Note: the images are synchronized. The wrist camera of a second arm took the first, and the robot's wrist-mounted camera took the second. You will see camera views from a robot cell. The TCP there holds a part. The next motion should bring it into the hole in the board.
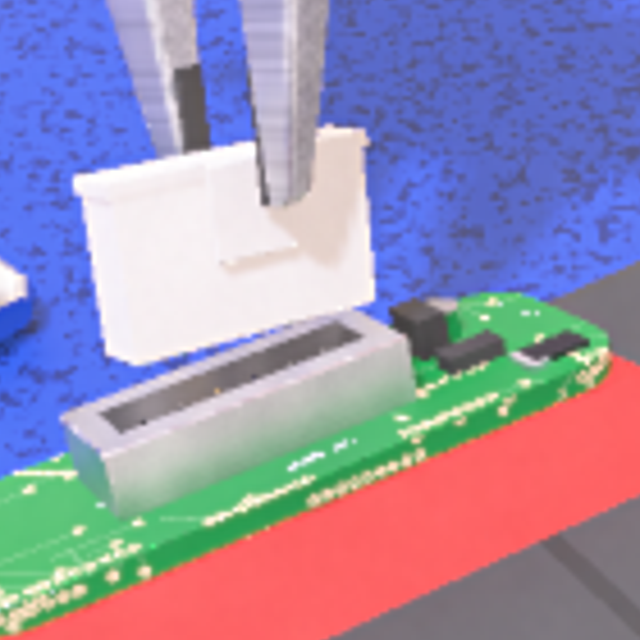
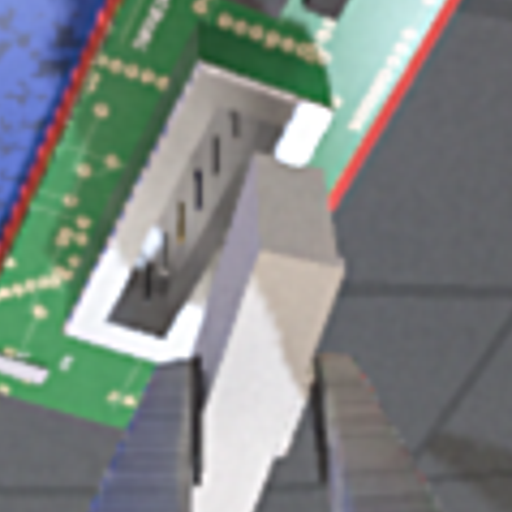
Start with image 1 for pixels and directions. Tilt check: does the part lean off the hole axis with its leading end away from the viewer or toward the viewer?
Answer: Toward

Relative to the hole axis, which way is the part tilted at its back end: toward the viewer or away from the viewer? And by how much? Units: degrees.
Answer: 7° away

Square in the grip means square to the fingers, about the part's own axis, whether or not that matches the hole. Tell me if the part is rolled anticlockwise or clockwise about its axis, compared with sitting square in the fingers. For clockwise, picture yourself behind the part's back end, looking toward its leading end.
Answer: Clockwise

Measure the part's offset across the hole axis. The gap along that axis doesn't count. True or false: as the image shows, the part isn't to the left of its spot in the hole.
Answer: True

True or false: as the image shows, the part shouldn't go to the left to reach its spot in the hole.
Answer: False

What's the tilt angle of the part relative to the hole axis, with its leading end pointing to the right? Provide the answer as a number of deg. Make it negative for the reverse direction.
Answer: -6

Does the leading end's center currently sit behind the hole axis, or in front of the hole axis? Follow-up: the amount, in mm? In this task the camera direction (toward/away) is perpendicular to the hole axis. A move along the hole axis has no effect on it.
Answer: 6.4 mm in front

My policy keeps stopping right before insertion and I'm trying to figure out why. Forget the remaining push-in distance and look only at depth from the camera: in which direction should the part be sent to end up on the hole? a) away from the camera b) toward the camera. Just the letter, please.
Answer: a

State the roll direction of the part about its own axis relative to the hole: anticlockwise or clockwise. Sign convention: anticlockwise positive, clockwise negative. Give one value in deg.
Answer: 8
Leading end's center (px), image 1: (245, 327)
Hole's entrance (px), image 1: (233, 374)
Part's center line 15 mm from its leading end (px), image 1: (232, 220)
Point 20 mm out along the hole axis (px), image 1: (202, 245)
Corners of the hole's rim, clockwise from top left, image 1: (97, 413), (336, 320), (366, 337), (120, 434)
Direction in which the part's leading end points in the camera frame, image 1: [0.09, 0.92, 0.39]
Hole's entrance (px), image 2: (189, 232)
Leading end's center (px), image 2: (244, 292)
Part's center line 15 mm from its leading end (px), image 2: (247, 362)
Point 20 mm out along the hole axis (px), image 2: (190, 339)
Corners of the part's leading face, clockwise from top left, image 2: (254, 151), (323, 167), (235, 415), (173, 402)
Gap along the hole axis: 9.3 mm
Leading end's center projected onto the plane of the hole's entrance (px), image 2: (241, 244)
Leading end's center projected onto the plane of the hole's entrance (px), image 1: (258, 387)
